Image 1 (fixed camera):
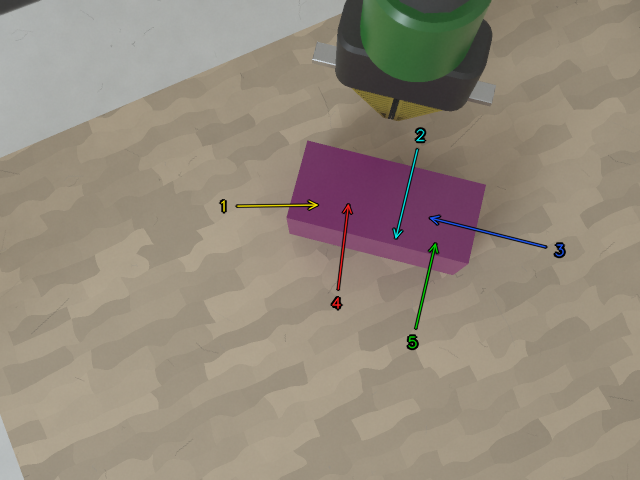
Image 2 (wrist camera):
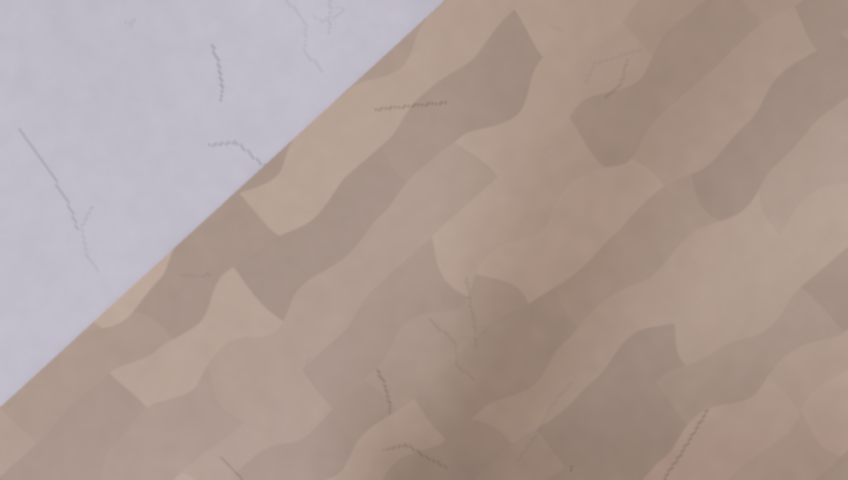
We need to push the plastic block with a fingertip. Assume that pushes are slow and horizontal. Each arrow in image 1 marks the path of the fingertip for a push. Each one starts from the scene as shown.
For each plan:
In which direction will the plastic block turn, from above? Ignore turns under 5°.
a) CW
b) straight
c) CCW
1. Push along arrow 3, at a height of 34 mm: b
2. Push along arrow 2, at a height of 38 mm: a
